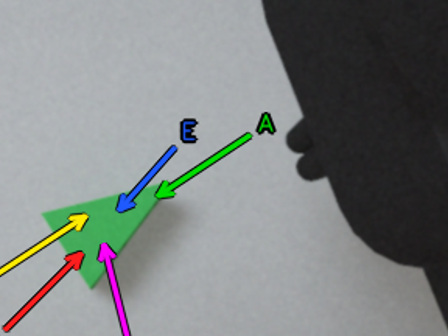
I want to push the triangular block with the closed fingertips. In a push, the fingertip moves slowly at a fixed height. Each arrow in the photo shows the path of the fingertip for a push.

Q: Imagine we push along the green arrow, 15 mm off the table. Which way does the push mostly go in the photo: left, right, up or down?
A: left

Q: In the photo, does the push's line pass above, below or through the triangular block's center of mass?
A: Through it

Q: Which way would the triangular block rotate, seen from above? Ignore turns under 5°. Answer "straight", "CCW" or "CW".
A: straight
